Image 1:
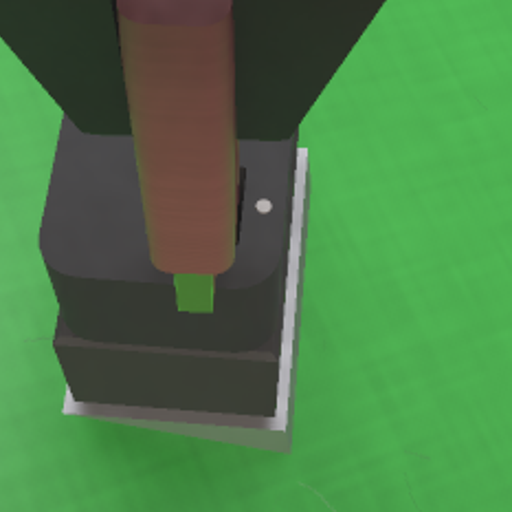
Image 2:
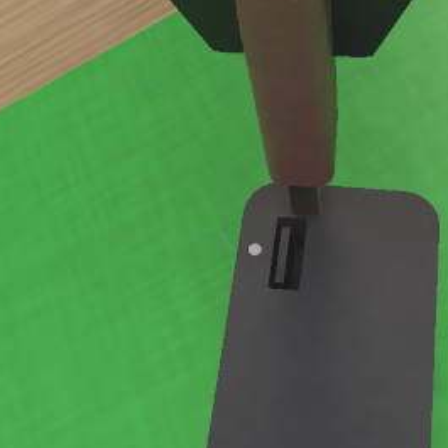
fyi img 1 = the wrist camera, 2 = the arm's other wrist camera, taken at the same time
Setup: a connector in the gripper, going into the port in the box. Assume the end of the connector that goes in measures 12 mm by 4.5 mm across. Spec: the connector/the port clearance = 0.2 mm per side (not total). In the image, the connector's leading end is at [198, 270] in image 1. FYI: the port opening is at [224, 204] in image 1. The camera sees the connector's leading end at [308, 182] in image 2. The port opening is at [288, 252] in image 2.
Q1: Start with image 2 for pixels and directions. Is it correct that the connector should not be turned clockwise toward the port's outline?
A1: No

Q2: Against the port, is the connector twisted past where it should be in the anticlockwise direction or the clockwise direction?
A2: anticlockwise

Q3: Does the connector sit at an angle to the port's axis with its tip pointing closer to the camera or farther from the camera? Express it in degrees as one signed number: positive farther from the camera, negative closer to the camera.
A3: -1

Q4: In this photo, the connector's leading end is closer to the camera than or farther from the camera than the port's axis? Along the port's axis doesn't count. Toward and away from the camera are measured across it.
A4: Farther

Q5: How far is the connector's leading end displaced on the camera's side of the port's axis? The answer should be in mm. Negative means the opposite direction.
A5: -11

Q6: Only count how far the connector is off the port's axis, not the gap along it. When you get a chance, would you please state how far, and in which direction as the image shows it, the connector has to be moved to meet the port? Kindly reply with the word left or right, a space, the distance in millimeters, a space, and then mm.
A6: left 5 mm

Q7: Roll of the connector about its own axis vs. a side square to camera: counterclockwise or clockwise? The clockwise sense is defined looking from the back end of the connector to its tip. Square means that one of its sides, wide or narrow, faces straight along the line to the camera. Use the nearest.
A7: Clockwise
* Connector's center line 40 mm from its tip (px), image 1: [184, 60]
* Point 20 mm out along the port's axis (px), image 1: [220, 110]
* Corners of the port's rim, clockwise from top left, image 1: [211, 164], [246, 167], [238, 246], [201, 243]
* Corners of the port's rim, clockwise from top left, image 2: [277, 216], [307, 218], [299, 290], [267, 288]
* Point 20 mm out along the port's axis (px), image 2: [278, 195]
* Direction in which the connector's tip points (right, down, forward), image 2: [0.01, 0.45, 0.90]
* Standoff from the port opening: 2 mm
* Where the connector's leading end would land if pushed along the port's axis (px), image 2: [308, 189]
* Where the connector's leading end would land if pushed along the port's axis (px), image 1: [199, 279]

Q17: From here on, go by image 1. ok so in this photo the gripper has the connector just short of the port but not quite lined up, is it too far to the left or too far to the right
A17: too far to the left

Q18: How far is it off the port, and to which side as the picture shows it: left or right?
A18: 4 mm to the left
